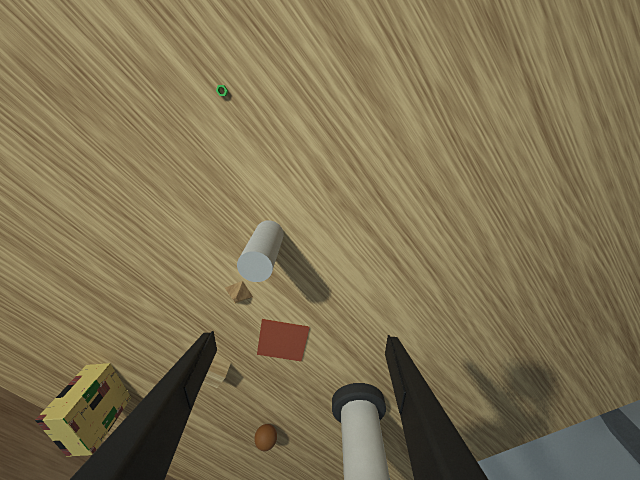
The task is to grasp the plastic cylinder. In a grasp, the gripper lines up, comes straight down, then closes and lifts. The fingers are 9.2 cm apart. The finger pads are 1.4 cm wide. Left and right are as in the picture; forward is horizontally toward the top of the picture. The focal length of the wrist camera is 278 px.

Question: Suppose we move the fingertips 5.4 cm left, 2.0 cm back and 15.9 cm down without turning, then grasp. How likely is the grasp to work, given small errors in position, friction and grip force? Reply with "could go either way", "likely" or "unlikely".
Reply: likely

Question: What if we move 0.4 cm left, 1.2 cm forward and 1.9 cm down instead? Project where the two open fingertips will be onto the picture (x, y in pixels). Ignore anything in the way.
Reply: (216, 299) and (374, 303)

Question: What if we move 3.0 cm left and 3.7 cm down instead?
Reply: (189, 298) and (328, 301)

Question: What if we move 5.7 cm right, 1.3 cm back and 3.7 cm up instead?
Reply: (320, 428) and (530, 433)

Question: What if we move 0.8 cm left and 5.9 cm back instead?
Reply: (218, 411) and (364, 414)
